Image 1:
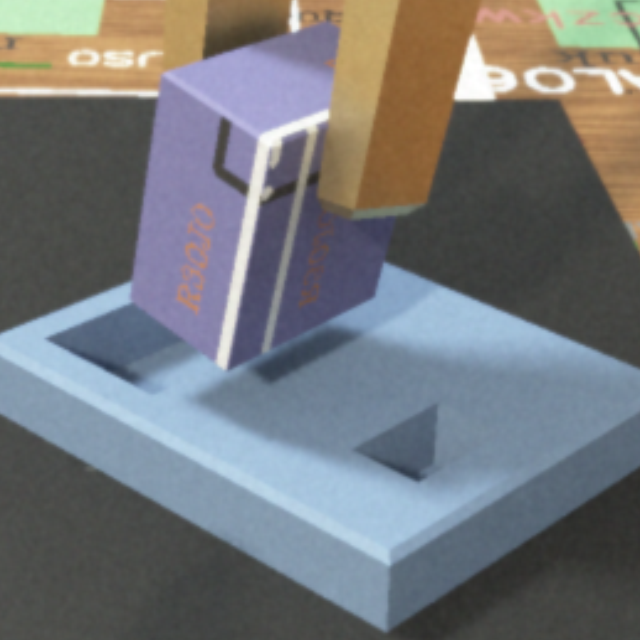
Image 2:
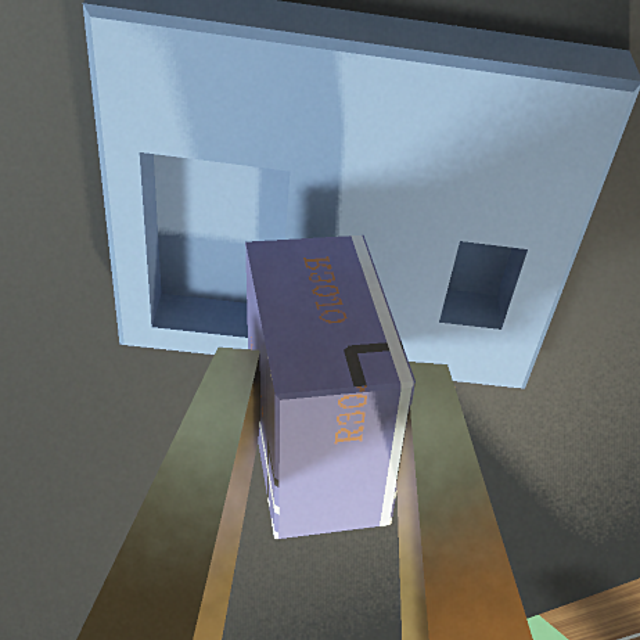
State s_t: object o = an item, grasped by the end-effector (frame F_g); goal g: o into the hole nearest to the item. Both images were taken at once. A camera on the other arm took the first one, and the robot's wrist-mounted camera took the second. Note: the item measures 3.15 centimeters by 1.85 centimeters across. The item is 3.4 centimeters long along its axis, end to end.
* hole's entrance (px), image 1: [189, 325]
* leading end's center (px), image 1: [255, 302]
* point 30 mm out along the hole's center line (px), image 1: [183, 128]
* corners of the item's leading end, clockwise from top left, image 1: [134, 304], [280, 240], [368, 300], [226, 371]
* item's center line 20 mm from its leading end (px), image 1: [281, 176]
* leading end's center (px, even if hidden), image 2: [302, 314]
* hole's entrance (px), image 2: [215, 255]
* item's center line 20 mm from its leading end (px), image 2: [322, 398]
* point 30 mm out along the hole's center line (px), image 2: [186, 377]
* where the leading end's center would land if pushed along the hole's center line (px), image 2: [306, 276]
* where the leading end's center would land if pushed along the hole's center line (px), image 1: [255, 367]
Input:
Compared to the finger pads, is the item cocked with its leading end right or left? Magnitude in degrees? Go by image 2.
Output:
13° left
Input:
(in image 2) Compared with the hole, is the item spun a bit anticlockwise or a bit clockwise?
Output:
anticlockwise
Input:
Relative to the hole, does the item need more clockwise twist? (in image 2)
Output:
Yes.
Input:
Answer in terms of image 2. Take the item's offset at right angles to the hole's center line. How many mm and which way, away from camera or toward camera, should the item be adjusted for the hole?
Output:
0.7 mm toward the camera.
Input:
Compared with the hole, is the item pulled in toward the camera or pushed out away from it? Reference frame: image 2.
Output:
Pushed out
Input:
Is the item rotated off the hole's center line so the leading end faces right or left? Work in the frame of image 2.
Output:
left
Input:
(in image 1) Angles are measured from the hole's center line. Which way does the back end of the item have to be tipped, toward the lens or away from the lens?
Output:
Away from the lens
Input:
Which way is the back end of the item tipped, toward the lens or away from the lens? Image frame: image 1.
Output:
Toward the lens
